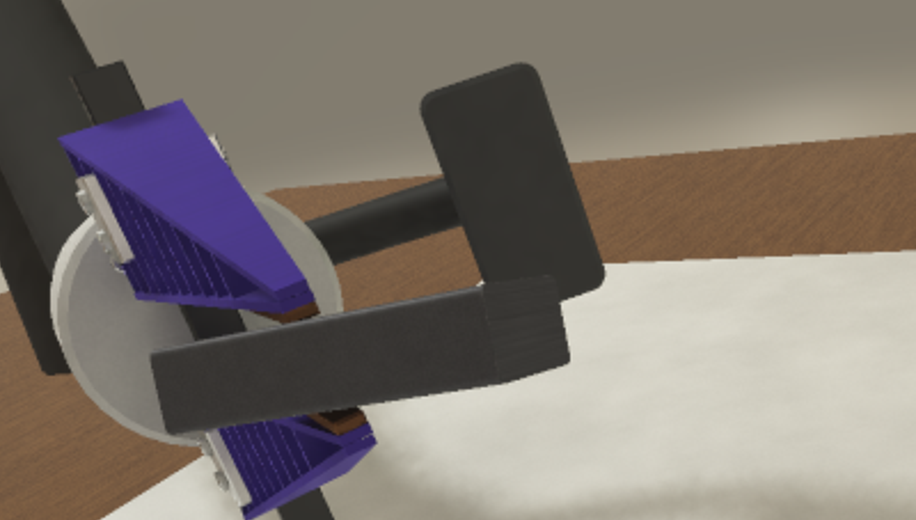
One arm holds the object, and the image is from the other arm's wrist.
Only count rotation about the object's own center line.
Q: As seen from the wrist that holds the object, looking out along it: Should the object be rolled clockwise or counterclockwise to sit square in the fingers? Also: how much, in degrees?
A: Clockwise, 15 degrees

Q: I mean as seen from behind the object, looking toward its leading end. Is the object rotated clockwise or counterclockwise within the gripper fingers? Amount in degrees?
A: Counterclockwise, 15 degrees
